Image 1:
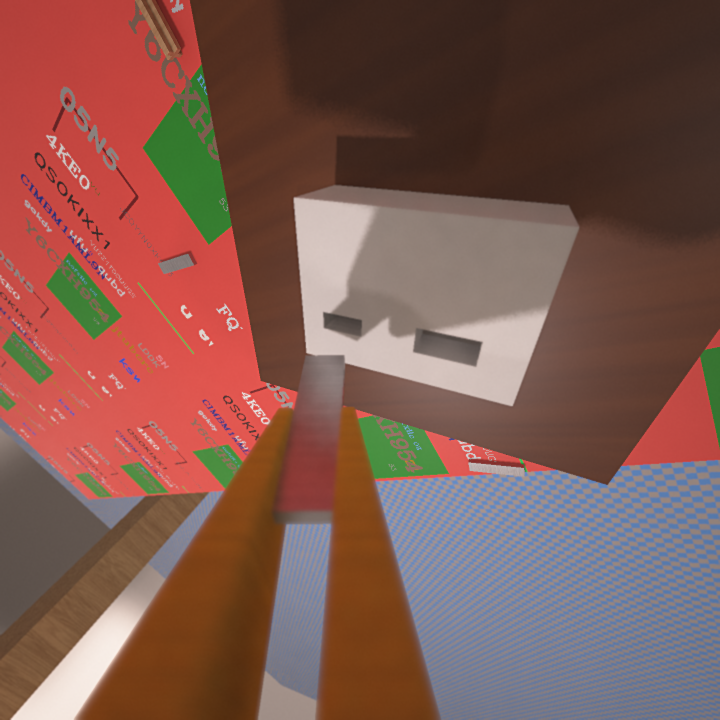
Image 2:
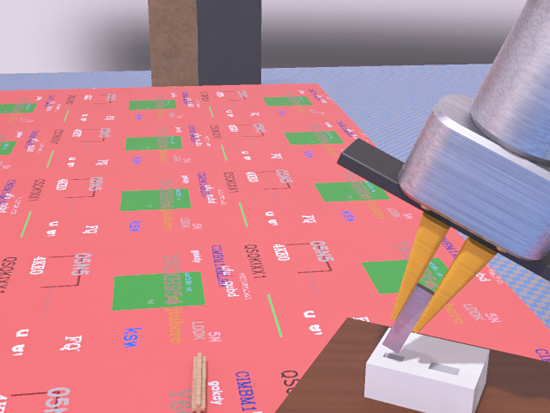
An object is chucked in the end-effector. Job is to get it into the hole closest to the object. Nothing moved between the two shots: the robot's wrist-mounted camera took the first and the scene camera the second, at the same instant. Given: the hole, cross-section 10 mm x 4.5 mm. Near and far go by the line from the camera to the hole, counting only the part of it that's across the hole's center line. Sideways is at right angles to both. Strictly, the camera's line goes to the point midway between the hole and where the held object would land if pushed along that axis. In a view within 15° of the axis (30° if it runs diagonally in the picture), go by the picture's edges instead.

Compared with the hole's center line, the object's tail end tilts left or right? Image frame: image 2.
Right
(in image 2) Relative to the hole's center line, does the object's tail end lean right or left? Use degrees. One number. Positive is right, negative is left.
21
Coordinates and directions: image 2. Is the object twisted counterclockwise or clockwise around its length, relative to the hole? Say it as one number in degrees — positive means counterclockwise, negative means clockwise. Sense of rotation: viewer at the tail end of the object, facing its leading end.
2
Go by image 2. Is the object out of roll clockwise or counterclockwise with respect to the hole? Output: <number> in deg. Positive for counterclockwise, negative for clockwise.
2
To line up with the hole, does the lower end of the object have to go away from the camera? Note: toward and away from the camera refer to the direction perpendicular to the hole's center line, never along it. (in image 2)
Yes
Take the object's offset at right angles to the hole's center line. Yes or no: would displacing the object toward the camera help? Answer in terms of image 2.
No
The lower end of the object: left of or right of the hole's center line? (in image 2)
Left
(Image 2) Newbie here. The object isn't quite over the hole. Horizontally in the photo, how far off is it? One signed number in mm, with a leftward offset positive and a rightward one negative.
+1.8 mm
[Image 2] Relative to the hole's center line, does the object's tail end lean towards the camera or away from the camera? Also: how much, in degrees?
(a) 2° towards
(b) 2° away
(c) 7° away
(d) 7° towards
d
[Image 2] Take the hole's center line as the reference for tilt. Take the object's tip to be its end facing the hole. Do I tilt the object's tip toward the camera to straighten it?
Yes.
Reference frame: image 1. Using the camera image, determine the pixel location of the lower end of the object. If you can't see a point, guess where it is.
(325, 361)
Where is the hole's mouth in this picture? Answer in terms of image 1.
(342, 324)
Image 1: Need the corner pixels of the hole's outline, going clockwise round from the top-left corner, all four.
(322, 311), (361, 320), (361, 336), (323, 328)
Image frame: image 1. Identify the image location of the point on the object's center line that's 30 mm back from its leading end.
(310, 474)
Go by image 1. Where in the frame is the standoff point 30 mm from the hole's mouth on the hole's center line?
(267, 403)
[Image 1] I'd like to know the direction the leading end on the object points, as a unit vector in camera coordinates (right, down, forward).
[0.00, -0.59, 0.81]
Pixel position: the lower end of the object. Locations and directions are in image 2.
(390, 347)
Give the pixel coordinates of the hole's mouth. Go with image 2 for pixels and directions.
(393, 356)
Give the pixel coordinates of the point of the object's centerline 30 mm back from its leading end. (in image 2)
(418, 300)
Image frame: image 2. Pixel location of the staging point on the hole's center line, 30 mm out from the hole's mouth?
(398, 301)
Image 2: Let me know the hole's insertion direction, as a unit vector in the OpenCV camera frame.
[-0.01, 0.93, 0.36]
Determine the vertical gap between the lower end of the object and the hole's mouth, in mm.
8.1 mm
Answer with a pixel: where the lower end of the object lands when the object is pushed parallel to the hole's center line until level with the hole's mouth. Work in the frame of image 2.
(389, 362)
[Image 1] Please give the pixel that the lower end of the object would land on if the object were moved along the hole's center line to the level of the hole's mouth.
(340, 343)
